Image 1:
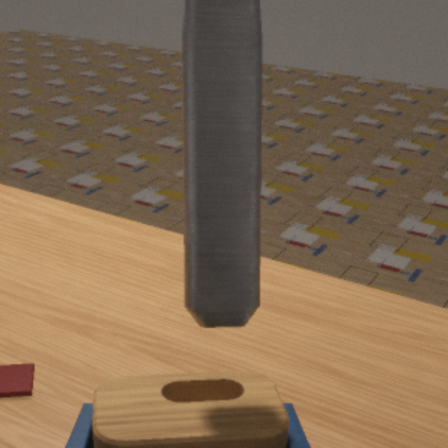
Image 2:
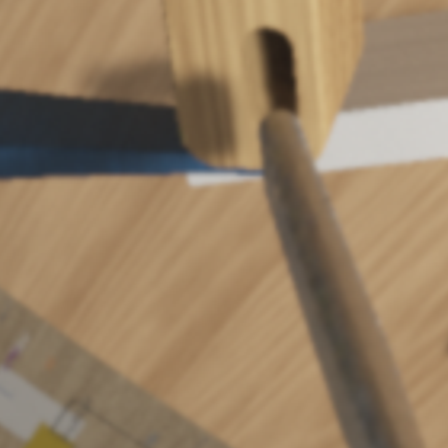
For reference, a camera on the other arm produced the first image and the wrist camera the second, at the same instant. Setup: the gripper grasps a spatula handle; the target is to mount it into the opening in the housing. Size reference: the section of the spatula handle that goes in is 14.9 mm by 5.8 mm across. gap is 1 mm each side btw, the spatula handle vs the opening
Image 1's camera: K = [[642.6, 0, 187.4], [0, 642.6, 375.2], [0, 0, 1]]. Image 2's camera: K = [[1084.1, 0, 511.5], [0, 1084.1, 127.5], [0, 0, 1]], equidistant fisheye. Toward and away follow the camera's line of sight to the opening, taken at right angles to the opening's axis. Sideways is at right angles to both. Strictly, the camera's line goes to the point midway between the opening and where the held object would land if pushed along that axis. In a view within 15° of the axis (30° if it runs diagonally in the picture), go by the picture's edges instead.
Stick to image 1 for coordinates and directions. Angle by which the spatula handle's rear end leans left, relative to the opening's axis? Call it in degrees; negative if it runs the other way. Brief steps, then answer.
Leading end at (222, 326)
50 mm back along its center line: (222, 53)
If it were straight, that would be at (235, 40)
The difference has a component of 12.3 px left
At about 5.93 px/mm, that's 12.3 / 5.93 = 2.1 mm
Its rear end leans asin(2.1 / 50) = 2° that way, so its leading end points right
Final answer: +2

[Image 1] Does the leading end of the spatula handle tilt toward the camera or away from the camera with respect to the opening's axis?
toward

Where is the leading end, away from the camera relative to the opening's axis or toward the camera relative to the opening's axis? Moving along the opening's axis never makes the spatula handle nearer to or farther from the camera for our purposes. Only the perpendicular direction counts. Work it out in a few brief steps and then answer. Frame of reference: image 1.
Image 1: leading end at (222, 326), opening at (202, 390)
Image 2: leading end at (277, 146), opening at (271, 80)
Let g be the gap along the axis, d the offset away from image 1's camera, and s the offset to the right in image 1
s ≈ 3.4 mm
In image 1 it looks 12.6 mm out along the axis: 0.83 g + 0.55 d - 0.01 s = 12.6
In image 2 it looks 5.0 mm across the axis (right is positive): 0.93 d + 0.36 s = 5.0
Solving: g = 12.5 mm, d = 4.1 mm
Final answer: away
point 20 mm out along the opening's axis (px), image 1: (205, 300)
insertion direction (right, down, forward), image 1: [-0.01, 0.85, 0.53]
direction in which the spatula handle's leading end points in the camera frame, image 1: [0.01, 0.98, 0.18]
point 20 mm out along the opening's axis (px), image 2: (236, 145)
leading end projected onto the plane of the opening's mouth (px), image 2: (296, 105)
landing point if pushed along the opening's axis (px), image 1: (219, 380)

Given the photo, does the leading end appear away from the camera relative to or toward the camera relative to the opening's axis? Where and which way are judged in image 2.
away

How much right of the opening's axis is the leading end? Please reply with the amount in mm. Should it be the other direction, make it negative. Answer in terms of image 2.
+4.9

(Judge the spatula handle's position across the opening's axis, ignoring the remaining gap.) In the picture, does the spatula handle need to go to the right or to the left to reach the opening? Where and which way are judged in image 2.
It needs to go to the left.
